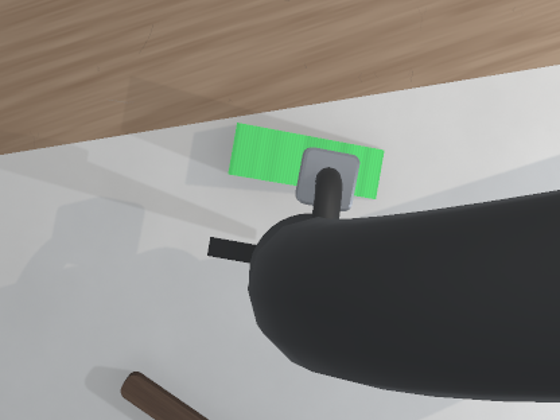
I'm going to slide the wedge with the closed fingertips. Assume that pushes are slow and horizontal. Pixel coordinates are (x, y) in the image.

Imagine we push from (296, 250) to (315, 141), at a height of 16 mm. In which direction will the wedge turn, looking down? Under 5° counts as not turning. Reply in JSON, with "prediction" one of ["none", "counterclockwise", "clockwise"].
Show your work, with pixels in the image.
In the image, it goes mostly up.
The center of mass is at (286, 158).
The push's line passes right of the center of mass.
Pushing up, right of the center of mass, turns it counterclockwise.
Answer: {"prediction": "counterclockwise"}
